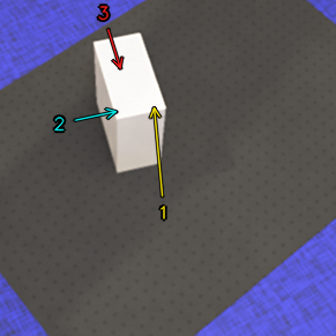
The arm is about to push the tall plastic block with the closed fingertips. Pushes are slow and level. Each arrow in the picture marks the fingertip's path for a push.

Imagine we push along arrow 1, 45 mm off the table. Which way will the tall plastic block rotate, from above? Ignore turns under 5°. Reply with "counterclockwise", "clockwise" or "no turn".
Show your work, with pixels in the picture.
The push goes from (162, 196) to (154, 107).
In the picture, it goes mostly up.
The center of mass is at (128, 104). Projected to the push's height, it's at (128, 96).
The push's line passes right of the center of mass.
Pushing up, right of the center of mass, turns it counterclockwise.
Answer: counterclockwise
